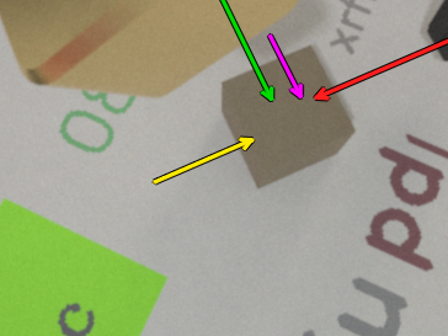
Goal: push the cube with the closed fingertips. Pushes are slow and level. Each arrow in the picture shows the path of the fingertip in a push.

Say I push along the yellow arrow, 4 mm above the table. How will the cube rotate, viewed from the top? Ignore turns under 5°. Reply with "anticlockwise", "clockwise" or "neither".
neither

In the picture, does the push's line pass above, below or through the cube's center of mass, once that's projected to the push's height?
Through it

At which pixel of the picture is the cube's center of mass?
(282, 120)

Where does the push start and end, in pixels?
From (154, 181) to (251, 139)
